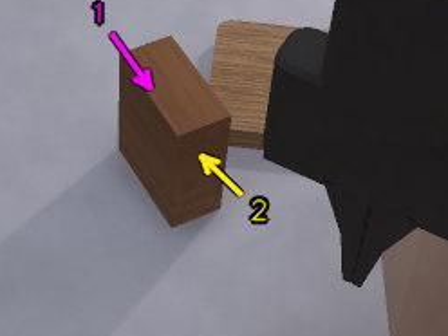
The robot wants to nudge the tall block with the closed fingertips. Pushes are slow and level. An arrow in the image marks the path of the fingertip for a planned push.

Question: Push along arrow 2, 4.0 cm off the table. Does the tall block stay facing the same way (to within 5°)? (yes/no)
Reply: yes
